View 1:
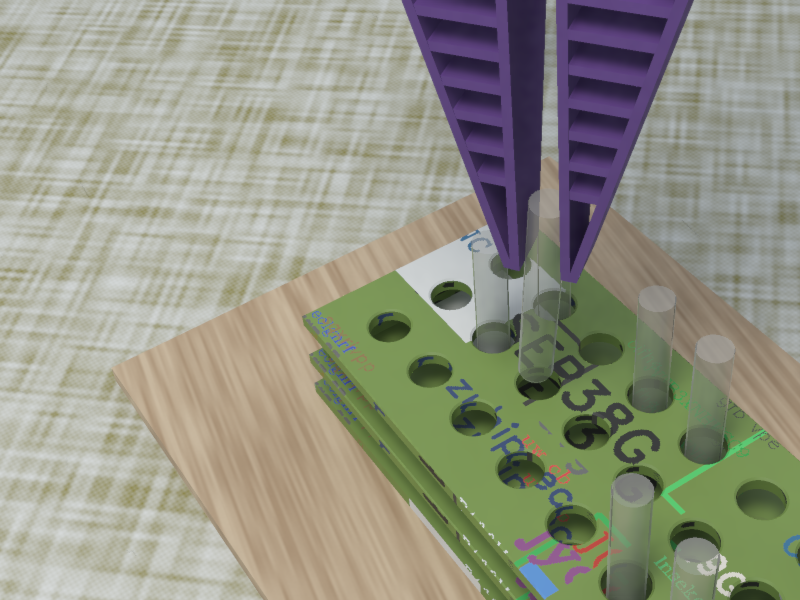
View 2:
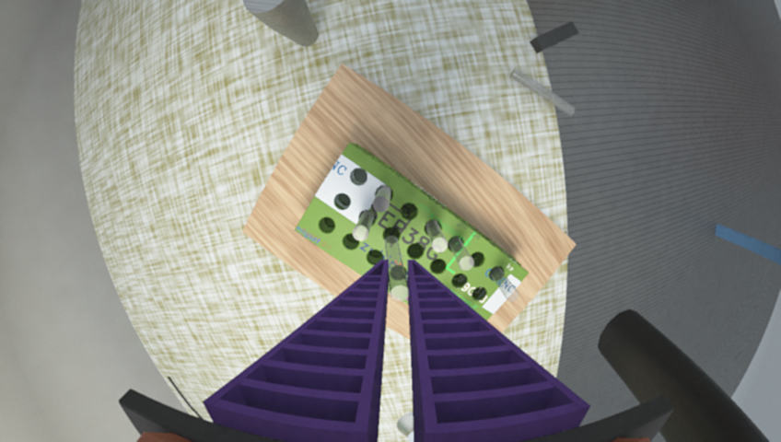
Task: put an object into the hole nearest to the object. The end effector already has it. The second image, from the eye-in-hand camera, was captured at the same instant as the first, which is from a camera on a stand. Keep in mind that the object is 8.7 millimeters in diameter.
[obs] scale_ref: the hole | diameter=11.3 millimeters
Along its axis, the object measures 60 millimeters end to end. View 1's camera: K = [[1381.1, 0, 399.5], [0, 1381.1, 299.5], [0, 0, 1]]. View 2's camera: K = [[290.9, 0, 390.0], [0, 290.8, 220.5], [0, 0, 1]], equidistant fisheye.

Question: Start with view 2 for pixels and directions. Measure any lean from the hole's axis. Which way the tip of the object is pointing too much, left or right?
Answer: It points too much to the left.
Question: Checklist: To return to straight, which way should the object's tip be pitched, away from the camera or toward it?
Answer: The tip should be pitched 5° away from the camera.
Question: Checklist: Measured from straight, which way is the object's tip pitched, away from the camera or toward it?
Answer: The tip is pitched 5° toward the camera.
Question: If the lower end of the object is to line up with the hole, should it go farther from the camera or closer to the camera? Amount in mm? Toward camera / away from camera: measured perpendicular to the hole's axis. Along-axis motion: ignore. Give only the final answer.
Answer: closer, 2.1 mm
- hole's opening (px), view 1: (538, 381)
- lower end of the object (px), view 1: (535, 369)
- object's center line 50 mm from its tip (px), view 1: (546, 235)
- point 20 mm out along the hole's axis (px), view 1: (537, 326)
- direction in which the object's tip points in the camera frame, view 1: [0.03, 0.63, 0.78]
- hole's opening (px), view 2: (391, 235)
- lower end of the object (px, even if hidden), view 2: (391, 241)
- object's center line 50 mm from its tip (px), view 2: (397, 282)
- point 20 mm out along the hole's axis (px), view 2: (390, 245)
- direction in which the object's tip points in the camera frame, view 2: [-0.06, -0.33, 0.94]
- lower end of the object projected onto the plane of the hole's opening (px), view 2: (391, 238)
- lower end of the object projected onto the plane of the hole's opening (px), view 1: (535, 387)
